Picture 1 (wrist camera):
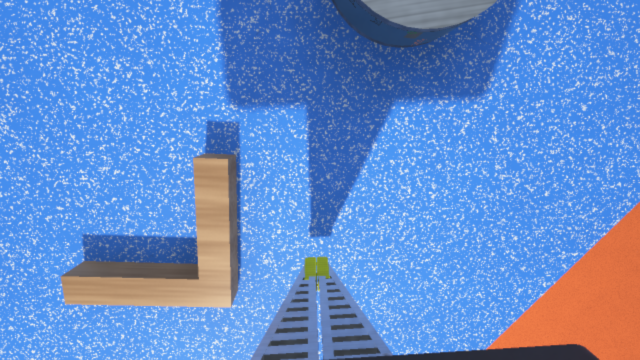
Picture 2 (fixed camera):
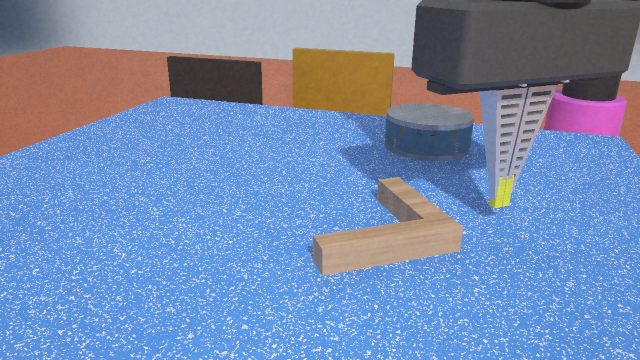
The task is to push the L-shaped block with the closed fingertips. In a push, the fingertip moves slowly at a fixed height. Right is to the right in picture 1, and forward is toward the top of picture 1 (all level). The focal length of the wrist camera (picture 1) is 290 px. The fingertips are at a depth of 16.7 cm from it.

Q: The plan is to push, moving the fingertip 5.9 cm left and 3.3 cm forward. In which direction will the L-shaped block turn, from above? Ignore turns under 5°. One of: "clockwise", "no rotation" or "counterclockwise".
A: counterclockwise
